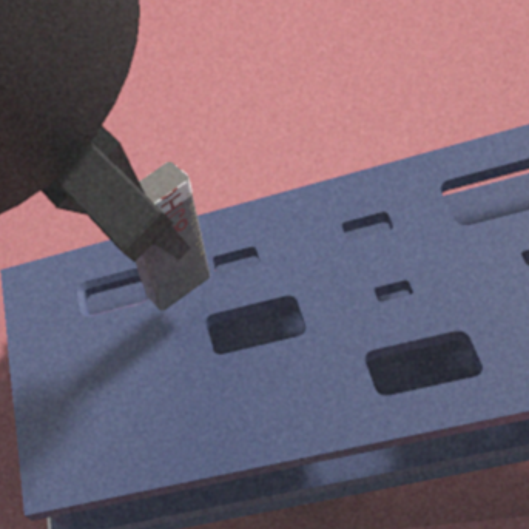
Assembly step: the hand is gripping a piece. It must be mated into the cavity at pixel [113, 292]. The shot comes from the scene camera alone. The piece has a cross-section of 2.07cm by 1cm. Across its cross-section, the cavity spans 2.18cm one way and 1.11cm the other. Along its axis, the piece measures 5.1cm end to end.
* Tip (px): (178, 285)
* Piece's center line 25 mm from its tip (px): (166, 241)
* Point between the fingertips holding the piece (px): (163, 232)
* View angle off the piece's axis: 34 degrees
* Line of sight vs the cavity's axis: 32 degrees
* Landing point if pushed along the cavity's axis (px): (186, 306)
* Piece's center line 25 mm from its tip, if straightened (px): (162, 245)
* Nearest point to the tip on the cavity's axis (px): (102, 271)
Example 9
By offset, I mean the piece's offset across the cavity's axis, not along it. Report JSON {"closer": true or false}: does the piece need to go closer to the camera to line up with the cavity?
{"closer": false}
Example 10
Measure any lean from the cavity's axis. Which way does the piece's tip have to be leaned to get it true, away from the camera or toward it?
Away
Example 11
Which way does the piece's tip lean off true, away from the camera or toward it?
Toward
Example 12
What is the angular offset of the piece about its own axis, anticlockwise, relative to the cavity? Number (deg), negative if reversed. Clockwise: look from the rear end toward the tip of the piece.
+27
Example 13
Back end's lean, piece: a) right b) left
a
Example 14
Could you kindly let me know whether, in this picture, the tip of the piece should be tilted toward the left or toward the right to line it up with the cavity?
The tip should be tilted toward the right.
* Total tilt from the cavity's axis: 4 degrees
